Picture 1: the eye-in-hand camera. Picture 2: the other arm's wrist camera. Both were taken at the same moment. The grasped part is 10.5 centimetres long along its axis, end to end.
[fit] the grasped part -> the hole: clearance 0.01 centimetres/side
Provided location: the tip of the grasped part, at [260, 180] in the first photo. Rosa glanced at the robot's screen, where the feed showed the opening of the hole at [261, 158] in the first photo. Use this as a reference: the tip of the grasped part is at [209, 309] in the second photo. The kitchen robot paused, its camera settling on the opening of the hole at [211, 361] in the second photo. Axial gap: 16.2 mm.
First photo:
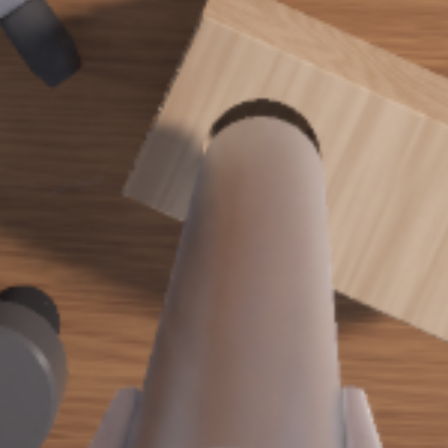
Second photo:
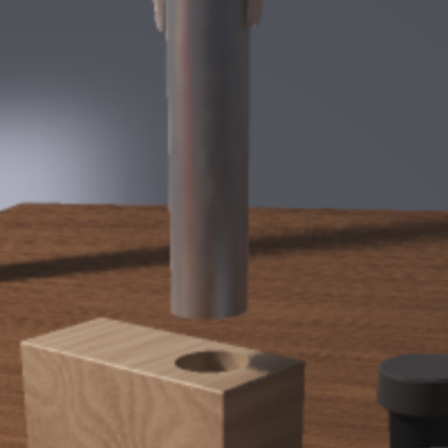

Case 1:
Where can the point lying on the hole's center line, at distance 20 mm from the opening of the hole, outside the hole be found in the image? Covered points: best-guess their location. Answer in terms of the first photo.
[258, 194]

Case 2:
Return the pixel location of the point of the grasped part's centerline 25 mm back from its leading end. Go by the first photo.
[256, 233]

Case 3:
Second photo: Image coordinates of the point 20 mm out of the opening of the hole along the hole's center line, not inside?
[211, 295]

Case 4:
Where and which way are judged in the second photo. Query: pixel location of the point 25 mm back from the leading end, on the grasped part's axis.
[209, 223]

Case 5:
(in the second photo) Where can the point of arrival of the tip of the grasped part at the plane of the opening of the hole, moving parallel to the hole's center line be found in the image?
[209, 362]

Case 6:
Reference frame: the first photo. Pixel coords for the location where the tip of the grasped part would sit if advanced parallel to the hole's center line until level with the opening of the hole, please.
[263, 152]

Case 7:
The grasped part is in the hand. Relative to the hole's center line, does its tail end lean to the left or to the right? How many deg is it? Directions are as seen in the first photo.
0°

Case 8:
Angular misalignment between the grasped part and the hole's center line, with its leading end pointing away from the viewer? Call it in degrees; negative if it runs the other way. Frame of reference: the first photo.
0

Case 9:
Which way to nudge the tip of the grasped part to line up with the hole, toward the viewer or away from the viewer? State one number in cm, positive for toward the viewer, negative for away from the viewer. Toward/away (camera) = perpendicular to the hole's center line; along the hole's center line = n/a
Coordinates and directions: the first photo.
-0.12

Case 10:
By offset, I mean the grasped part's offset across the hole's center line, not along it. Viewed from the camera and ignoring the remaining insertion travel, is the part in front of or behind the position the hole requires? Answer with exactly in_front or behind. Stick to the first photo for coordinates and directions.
in_front
